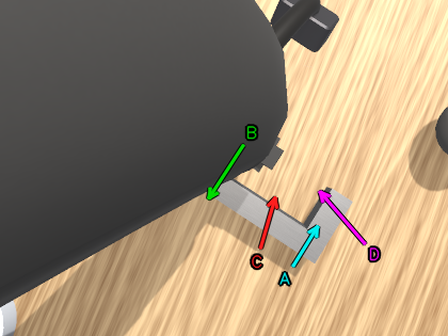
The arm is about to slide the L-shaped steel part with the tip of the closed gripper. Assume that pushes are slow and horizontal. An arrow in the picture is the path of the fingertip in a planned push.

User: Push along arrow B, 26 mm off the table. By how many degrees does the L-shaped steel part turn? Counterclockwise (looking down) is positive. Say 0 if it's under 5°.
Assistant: 22
